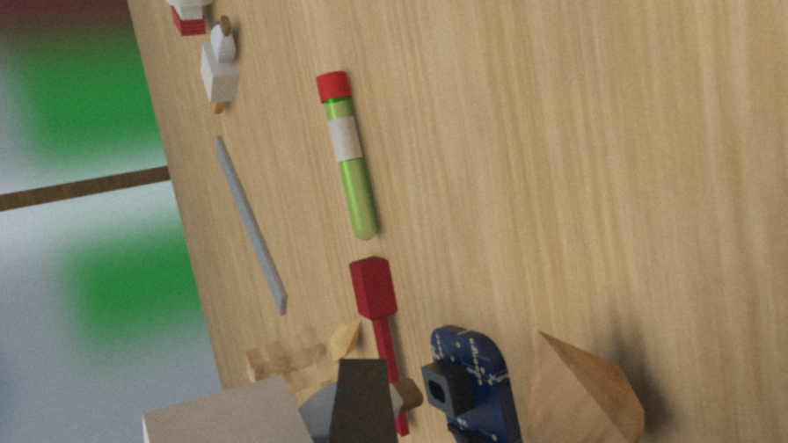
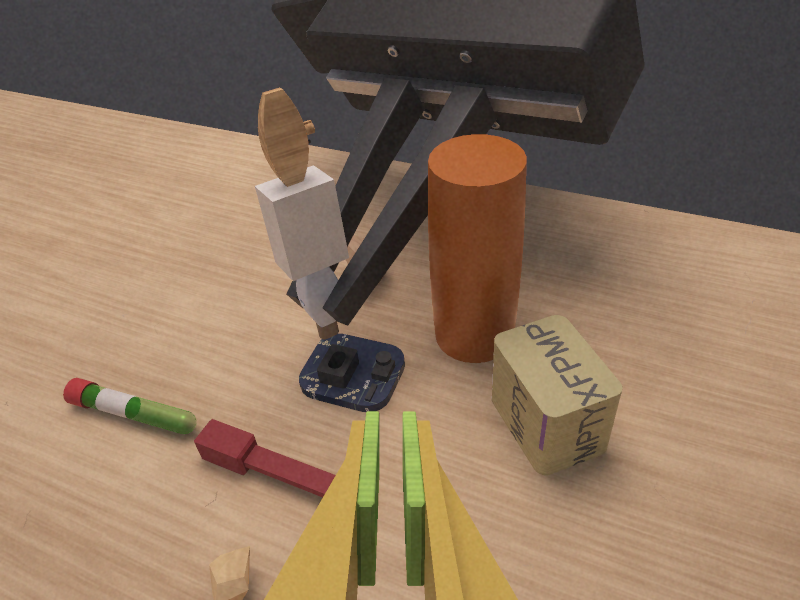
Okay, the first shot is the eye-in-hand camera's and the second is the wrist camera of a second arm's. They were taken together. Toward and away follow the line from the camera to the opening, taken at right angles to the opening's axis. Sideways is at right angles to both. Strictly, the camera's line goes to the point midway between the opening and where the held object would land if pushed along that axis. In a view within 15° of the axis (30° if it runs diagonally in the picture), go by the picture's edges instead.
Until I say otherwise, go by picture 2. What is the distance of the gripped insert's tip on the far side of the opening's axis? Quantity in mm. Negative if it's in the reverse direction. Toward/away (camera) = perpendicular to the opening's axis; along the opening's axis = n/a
6
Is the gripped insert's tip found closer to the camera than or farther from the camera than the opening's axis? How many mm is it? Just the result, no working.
Farther, 6 mm
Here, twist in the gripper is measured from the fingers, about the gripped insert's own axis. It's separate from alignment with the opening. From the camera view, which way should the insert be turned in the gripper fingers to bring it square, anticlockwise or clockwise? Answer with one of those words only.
anticlockwise
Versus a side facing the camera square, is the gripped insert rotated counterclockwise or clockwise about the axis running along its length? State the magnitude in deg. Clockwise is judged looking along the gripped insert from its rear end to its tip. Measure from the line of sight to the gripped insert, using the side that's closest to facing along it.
Counterclockwise, 19°
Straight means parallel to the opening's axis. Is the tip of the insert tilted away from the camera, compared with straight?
No
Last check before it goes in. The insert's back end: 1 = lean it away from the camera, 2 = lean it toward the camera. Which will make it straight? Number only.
2
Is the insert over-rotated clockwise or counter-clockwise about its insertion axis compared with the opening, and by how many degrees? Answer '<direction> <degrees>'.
clockwise 38
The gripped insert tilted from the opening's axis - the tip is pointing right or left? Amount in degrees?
Right, 1°
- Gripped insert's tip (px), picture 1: (415, 391)
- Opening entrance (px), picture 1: (436, 391)
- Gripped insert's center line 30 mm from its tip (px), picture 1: (308, 428)
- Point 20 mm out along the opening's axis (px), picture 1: (371, 418)
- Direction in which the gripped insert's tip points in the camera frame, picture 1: [0.85, -0.13, 0.52]
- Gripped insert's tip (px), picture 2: (329, 334)
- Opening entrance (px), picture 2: (337, 359)
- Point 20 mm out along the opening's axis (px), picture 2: (330, 323)
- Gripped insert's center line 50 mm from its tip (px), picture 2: (302, 218)
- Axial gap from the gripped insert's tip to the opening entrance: 8 mm
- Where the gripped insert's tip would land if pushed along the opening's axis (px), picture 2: (332, 348)
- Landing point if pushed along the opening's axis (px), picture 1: (442, 380)
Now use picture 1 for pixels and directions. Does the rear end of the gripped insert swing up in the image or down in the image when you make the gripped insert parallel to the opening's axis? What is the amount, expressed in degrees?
Down, 3°
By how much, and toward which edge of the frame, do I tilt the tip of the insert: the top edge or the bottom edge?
3° toward the top edge
